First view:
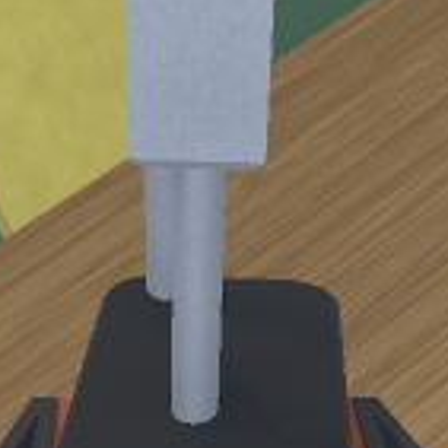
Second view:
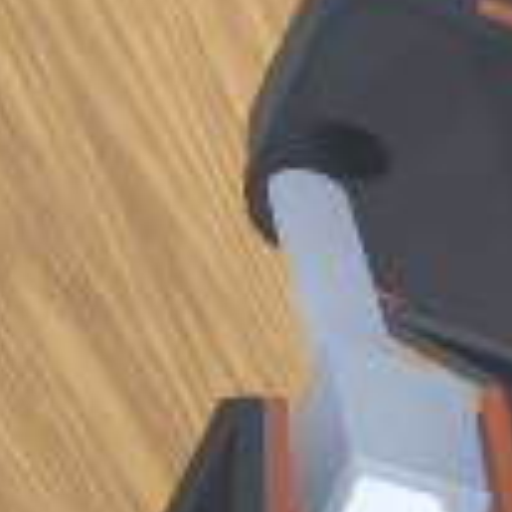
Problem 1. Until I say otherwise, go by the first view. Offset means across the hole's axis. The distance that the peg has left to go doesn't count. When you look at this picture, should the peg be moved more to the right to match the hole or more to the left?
right
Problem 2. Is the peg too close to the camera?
No.
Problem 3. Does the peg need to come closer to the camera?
Yes.
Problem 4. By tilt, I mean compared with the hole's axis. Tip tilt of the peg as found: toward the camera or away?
As found, the tip is tilted 5° away from the camera.
